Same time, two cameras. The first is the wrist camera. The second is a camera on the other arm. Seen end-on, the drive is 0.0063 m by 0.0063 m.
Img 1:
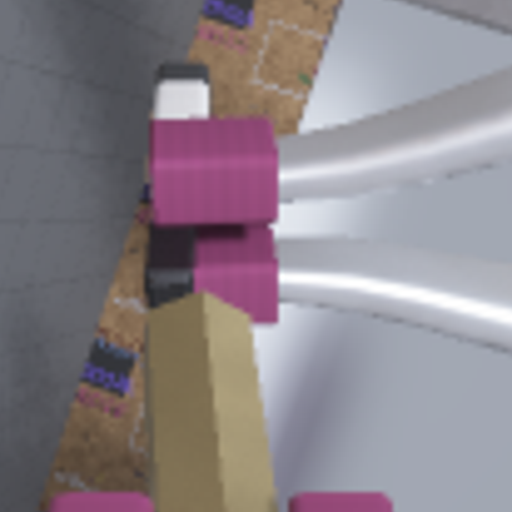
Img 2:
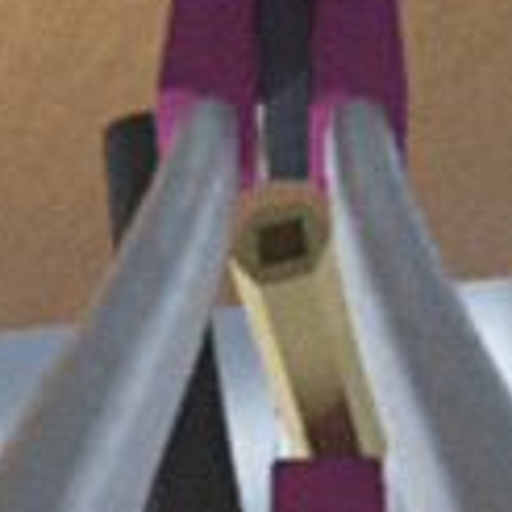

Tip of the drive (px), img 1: (168, 297)
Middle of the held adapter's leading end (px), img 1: (195, 333)
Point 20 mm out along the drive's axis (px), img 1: (162, 382)
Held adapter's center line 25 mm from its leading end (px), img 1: (209, 488)
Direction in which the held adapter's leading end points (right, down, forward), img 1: [-0.08, -0.62, 0.78]
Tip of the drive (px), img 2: (286, 166)
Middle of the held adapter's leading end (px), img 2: (281, 241)
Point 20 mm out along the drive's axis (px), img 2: (288, 262)
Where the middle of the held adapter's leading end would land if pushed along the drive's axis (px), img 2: (280, 190)
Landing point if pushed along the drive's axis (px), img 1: (196, 291)
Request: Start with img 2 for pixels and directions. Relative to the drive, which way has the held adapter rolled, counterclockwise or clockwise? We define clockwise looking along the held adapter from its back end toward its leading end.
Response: Clockwise
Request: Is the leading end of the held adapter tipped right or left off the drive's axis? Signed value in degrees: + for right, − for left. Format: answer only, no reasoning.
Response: -11
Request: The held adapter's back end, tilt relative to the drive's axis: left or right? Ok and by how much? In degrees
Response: Right, 11°
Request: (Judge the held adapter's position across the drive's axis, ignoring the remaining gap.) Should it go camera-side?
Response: No.
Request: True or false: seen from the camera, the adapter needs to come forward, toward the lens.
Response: False
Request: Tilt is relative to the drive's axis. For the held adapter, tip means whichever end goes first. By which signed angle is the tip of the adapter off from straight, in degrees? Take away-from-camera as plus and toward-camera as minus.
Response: +5°
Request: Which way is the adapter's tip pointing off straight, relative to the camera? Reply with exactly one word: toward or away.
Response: away
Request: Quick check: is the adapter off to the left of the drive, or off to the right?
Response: It's off to the left.
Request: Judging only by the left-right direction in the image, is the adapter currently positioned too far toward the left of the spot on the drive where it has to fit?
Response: Yes
